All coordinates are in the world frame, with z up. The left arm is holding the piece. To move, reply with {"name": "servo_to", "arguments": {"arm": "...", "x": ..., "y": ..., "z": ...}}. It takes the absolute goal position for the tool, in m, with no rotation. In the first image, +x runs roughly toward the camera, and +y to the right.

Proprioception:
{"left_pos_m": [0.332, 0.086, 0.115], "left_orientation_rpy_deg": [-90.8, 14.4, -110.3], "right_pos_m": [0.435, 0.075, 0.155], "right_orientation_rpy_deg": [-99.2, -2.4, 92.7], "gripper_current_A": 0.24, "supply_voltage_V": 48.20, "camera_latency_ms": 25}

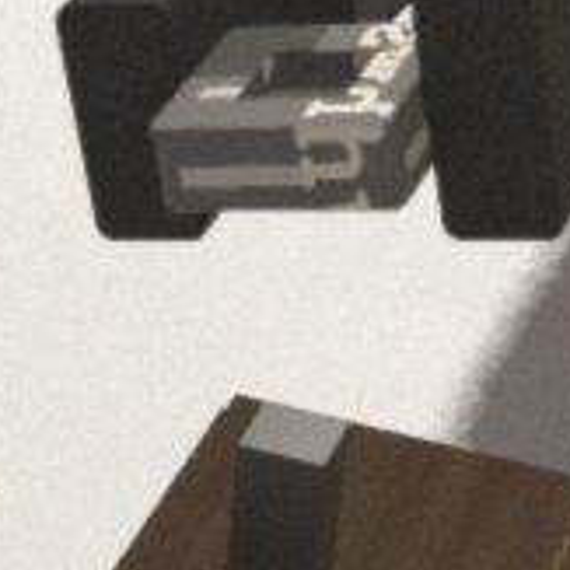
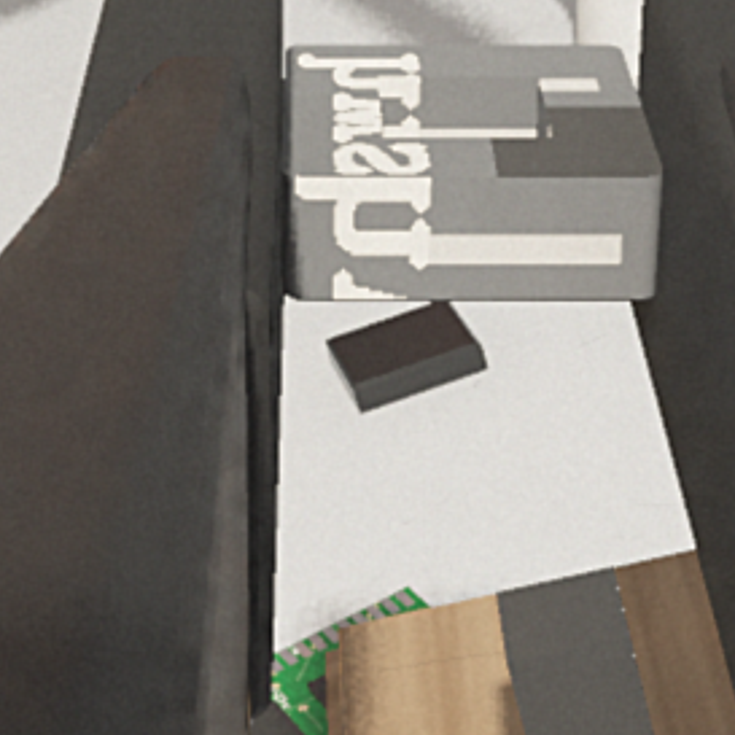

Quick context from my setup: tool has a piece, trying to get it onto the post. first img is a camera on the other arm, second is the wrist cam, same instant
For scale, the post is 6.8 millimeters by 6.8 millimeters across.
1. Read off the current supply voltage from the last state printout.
48.20 V
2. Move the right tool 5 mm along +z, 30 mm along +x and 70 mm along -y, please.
{"name": "servo_to", "arguments": {"arm": "right", "x": 0.465, "y": 0.005, "z": 0.160}}
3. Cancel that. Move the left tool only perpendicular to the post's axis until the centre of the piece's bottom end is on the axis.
{"name": "servo_to", "arguments": {"arm": "left", "x": 0.331, "y": 0.086, "z": 0.115}}
